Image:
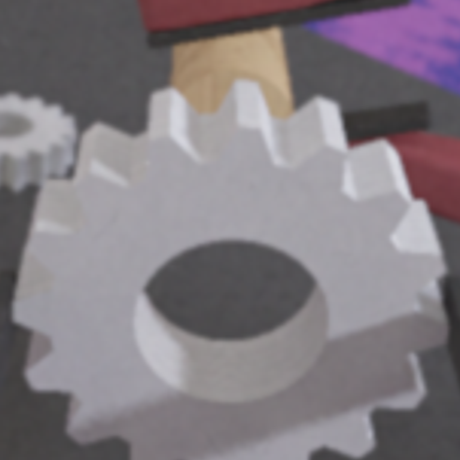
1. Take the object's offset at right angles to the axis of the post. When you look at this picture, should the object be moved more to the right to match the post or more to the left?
right
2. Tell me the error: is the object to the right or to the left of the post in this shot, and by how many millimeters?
To the left, 1 millimeter
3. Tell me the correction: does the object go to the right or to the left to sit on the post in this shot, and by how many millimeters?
To the right, 1 millimeter
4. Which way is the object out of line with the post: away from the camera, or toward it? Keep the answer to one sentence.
It is out of line away from the camera.
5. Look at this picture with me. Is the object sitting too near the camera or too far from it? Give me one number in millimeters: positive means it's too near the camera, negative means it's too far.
-3 mm
